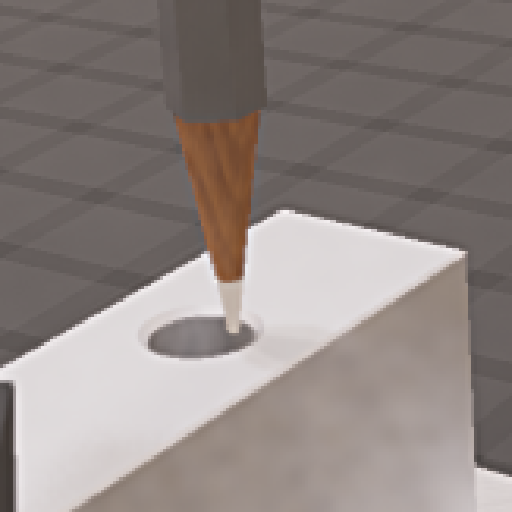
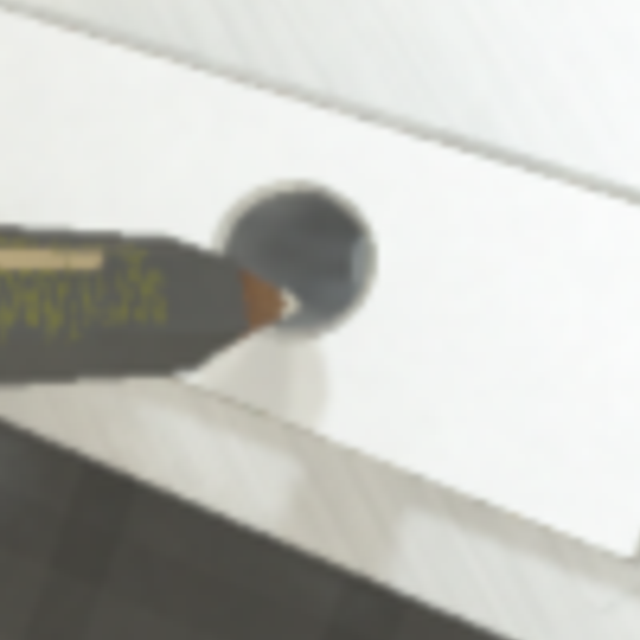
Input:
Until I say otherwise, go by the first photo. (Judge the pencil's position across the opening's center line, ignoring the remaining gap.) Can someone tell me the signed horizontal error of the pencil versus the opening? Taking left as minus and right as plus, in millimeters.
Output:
+3.2 mm
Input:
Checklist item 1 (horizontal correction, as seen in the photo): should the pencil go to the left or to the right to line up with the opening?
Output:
Left
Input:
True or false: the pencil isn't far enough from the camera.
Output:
True
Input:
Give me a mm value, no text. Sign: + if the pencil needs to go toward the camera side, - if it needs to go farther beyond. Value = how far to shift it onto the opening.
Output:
-1.0
